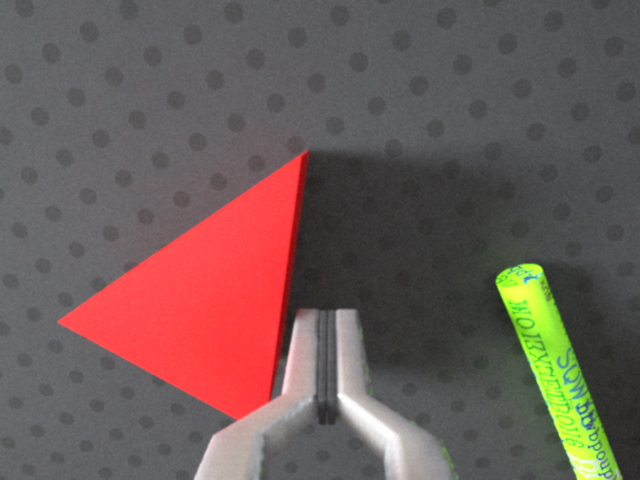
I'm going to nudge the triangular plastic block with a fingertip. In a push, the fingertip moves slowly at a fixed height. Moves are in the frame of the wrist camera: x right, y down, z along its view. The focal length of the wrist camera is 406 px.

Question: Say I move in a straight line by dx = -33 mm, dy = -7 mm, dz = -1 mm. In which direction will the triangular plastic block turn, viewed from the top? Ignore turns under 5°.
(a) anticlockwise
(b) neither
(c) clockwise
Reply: b
